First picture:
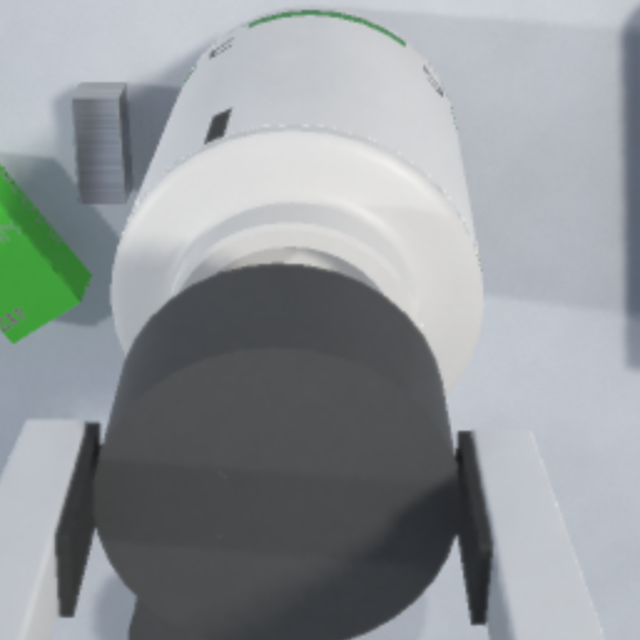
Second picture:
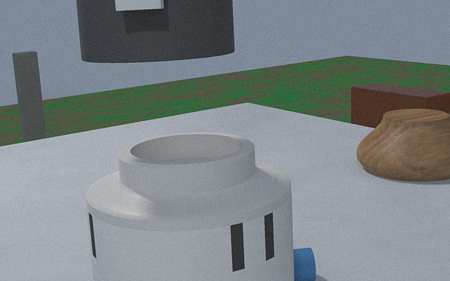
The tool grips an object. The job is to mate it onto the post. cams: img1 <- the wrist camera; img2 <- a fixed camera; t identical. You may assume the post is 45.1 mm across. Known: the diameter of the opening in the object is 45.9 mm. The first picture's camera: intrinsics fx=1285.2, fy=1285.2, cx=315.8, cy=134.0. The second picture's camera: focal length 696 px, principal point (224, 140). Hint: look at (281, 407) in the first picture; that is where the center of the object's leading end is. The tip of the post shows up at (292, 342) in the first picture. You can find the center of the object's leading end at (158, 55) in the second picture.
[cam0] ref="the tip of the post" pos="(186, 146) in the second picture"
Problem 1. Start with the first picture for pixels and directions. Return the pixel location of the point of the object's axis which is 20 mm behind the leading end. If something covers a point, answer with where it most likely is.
(277, 491)
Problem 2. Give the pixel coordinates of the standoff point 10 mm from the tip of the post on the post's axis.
(289, 373)
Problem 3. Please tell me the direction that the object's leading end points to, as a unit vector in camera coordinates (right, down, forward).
[0.00, -0.37, 0.93]
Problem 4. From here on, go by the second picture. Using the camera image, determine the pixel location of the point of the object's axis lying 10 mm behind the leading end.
(156, 23)
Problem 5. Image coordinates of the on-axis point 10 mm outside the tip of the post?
(184, 117)
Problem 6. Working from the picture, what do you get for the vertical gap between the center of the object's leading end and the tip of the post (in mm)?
30.6 mm
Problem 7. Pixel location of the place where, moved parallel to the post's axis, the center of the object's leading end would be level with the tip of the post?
(165, 147)
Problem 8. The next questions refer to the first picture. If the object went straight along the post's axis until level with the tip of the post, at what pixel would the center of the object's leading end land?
(292, 307)
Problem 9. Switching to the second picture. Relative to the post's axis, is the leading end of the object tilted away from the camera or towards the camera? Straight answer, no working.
Towards
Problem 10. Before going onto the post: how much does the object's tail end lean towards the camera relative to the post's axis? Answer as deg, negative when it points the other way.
-2
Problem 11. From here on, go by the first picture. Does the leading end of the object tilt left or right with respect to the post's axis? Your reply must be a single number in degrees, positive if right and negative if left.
-2
